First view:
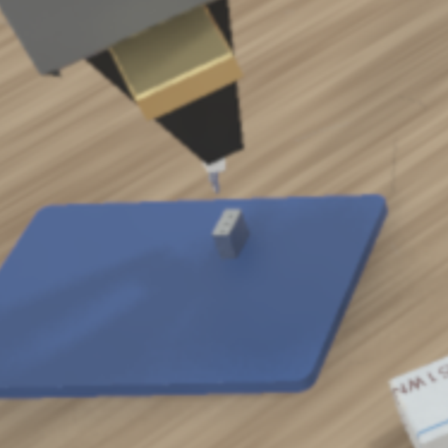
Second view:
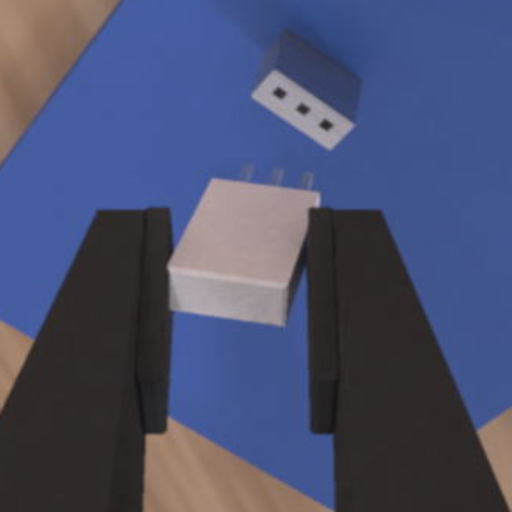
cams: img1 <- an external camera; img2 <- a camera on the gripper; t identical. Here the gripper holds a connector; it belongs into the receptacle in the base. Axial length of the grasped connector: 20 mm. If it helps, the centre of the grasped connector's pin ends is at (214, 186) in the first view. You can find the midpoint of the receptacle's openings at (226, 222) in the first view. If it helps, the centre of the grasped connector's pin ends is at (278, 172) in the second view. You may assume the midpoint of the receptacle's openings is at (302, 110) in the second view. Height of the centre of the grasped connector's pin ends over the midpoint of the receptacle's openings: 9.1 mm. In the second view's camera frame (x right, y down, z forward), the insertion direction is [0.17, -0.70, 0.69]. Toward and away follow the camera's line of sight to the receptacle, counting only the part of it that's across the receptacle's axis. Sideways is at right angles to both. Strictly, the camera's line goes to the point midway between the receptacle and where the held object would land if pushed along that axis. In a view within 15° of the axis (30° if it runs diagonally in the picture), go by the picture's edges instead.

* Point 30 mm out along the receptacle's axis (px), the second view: (241, 355)
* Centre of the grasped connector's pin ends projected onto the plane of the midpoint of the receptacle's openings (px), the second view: (294, 108)
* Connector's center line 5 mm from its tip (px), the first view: (212, 166)
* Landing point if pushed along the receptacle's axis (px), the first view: (226, 220)
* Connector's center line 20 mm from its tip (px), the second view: (226, 295)

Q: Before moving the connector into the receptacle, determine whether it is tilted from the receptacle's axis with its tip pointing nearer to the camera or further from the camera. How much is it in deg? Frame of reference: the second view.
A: Further, 12°

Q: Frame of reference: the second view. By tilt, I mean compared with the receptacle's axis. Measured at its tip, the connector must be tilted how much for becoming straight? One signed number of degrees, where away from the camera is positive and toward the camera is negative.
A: -12°

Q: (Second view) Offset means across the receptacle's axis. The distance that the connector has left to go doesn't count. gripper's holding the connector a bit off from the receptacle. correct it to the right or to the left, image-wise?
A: to the right

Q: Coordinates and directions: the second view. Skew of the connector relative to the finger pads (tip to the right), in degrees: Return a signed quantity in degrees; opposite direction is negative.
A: 11

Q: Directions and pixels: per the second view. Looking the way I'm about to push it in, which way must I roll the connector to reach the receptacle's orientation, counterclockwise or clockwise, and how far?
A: Clockwise, 34°.
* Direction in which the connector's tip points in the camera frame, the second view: [0.19, -0.53, 0.83]
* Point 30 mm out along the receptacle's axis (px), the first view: (184, 108)

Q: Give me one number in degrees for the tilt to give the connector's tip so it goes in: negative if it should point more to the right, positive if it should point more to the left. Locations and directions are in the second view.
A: +4°

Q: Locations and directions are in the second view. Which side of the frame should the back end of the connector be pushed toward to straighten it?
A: Right

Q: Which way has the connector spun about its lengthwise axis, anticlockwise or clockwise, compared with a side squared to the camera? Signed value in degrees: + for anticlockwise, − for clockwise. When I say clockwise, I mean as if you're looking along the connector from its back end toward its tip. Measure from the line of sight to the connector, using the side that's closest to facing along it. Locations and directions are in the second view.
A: 17
